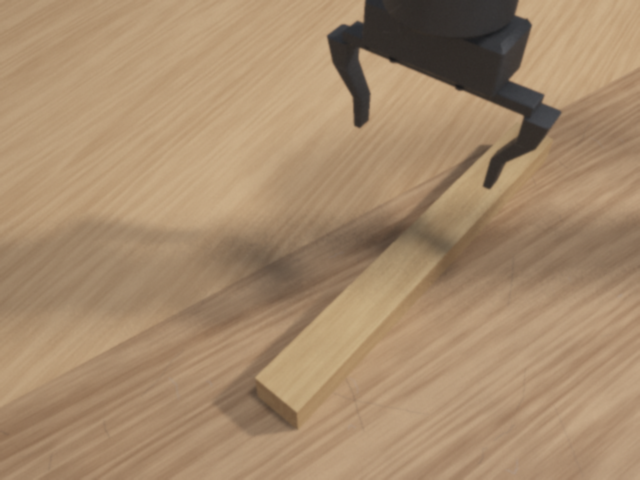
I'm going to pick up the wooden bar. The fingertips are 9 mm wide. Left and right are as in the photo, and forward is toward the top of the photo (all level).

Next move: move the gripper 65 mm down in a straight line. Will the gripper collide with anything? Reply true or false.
false
